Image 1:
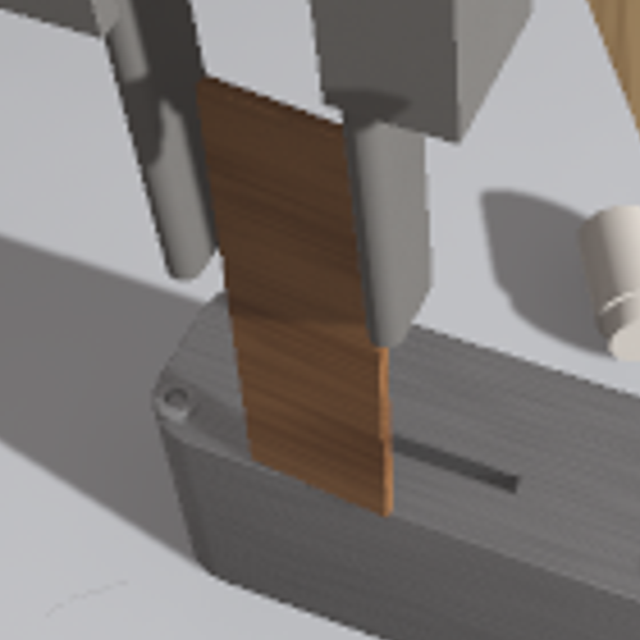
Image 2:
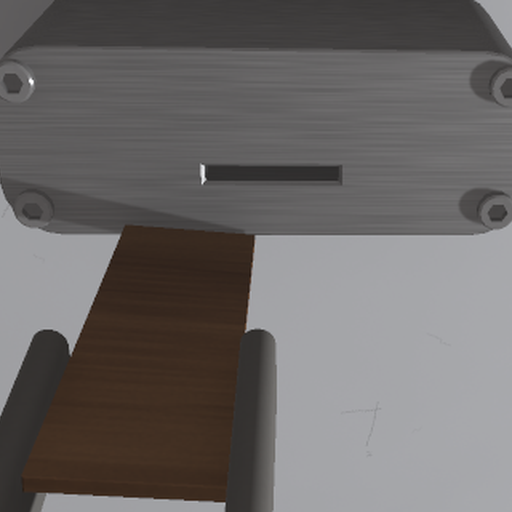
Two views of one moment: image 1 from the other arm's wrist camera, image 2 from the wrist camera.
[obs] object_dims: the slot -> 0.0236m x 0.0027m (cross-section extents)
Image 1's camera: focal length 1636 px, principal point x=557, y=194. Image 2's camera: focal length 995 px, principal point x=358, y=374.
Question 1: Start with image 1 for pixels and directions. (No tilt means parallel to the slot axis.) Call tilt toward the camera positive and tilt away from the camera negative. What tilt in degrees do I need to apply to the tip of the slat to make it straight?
-2°
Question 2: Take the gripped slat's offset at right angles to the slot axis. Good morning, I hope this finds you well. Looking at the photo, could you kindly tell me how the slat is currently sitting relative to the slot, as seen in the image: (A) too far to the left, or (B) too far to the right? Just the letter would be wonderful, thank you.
A
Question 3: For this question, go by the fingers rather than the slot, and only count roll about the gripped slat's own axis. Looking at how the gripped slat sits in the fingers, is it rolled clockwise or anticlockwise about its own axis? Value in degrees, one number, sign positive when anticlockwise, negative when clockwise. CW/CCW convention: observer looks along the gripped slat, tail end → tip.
-5
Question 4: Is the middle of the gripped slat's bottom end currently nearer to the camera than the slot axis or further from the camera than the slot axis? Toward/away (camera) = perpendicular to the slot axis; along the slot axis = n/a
Nearer
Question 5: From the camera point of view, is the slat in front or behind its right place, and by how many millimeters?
In front, 2.7 mm
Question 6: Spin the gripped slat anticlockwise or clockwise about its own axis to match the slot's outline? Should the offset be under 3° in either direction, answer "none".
Anticlockwise
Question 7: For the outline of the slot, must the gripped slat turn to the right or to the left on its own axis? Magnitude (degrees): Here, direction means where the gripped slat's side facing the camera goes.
Right, 5°
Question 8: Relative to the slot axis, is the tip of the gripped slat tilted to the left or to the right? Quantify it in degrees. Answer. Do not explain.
Left, 1°
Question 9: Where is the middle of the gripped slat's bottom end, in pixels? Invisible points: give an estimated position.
x=322, y=483
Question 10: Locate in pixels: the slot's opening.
x=443, y=457
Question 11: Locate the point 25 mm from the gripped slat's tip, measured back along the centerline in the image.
x=312, y=381
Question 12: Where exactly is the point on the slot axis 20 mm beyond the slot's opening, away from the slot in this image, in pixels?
x=440, y=382
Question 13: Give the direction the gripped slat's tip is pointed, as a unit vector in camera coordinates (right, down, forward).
[-0.05, 0.69, 0.72]
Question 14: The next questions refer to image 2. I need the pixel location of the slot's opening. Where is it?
x=272, y=174
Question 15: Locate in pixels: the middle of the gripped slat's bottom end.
x=190, y=235
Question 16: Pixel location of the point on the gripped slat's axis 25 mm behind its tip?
x=175, y=294
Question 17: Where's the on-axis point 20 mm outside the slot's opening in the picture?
x=269, y=221
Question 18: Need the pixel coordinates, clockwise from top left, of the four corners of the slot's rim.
x=204, y=167, x=339, y=167, x=338, y=182, x=205, y=181
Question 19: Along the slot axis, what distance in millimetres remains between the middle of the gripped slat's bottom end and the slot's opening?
0.9 mm
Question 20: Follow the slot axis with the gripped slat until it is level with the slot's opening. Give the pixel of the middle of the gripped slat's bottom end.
x=191, y=233
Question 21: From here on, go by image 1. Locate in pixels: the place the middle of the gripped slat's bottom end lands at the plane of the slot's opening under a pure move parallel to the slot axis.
x=322, y=486
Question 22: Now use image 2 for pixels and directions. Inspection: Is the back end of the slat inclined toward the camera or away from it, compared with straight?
The back end is inclined 3° toward the camera.
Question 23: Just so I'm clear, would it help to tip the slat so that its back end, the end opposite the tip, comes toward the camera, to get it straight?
No
